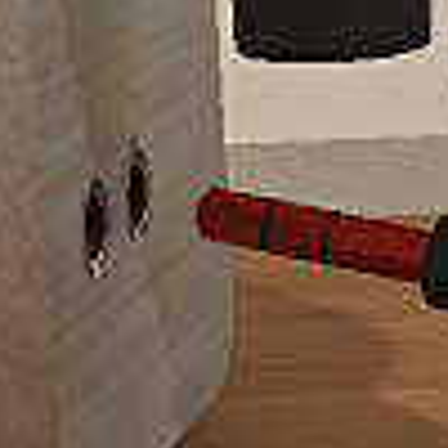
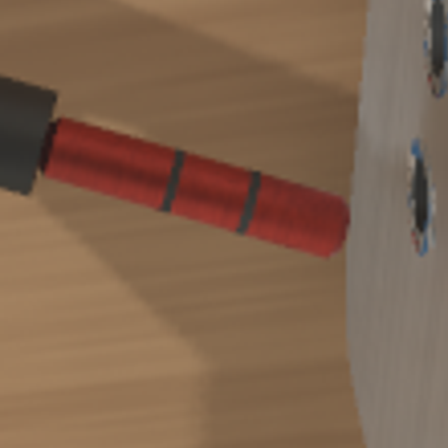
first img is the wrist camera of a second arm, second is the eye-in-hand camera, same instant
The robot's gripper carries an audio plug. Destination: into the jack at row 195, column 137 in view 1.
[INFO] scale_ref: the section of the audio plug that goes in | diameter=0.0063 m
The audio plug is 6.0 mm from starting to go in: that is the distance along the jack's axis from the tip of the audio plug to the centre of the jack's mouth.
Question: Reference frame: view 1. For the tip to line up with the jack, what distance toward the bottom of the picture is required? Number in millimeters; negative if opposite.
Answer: -2.0

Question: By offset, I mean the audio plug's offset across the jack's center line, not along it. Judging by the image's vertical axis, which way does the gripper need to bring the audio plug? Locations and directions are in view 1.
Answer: Up

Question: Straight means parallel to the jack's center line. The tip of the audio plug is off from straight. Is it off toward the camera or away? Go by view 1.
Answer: away

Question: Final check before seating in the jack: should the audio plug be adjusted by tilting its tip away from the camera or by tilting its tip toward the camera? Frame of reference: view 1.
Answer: It should be adjusted by tilting its tip 11° toward the camera.

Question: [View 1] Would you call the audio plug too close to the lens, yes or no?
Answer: No

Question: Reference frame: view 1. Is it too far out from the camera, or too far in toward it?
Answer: Too far out from the camera, 7.0 mm.

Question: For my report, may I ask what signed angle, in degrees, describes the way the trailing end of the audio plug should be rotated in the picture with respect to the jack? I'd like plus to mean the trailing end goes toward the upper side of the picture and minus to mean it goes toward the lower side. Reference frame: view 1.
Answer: +11°

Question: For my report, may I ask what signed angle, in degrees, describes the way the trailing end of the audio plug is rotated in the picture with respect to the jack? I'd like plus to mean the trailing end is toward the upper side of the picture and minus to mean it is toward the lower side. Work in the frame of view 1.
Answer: -11°
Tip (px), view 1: (203, 211)
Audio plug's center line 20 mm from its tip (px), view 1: (359, 243)
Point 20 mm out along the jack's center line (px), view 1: (307, 193)
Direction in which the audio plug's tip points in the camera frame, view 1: [-0.92, -0.17, 0.37]
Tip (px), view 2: (344, 230)
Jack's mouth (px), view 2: (420, 195)
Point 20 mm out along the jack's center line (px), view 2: (201, 191)
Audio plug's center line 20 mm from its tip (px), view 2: (142, 172)
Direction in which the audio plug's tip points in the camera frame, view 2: [0.96, 0.26, -0.13]
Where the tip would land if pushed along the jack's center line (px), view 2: (407, 231)
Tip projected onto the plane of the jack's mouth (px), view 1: (154, 212)

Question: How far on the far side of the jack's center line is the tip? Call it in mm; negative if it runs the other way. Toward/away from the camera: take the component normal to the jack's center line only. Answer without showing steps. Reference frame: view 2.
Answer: 6.5

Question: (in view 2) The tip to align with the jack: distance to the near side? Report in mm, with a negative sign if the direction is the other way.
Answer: 6.5
